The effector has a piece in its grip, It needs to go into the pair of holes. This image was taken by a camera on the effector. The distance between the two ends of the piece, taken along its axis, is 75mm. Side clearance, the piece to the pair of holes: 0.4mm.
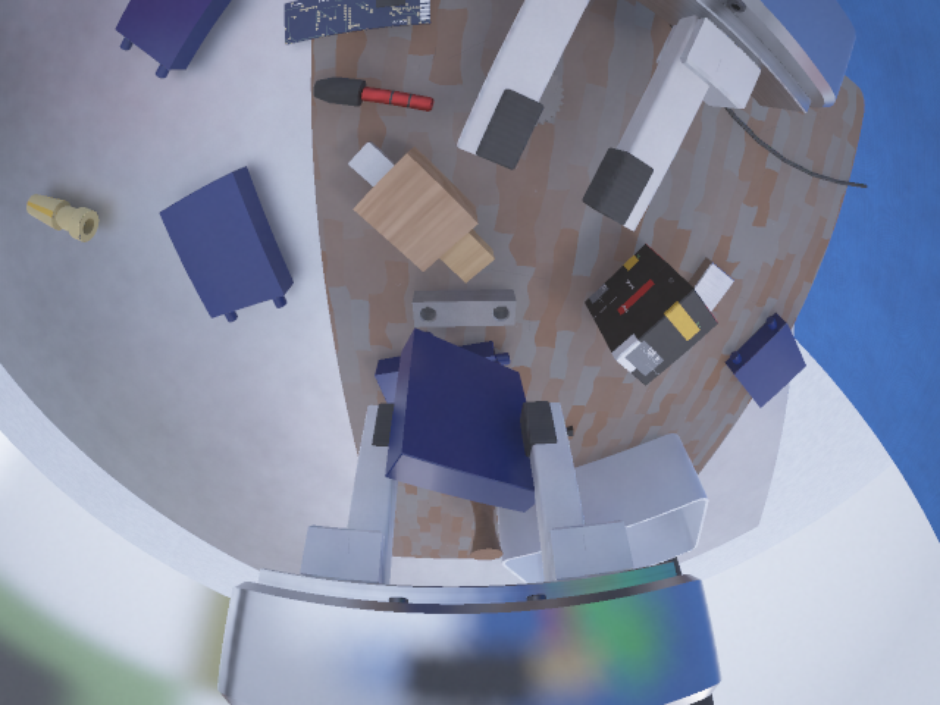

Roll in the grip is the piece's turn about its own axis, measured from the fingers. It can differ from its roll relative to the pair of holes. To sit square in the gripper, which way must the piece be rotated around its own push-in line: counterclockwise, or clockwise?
It must be rotated counterclockwise, by 30 degrees.
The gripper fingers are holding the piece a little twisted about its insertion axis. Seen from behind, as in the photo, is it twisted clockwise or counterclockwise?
Clockwise
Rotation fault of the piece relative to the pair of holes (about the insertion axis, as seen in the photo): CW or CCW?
CW
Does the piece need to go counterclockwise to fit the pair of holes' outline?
Yes
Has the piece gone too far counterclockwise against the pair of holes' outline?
No
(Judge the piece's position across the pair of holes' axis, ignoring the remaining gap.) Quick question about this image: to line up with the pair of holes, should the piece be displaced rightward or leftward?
It should be displaced rightward.
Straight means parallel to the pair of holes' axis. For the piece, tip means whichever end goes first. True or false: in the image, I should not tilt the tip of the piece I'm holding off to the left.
True
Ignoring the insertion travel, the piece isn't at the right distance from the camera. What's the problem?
It's too far from the camera.
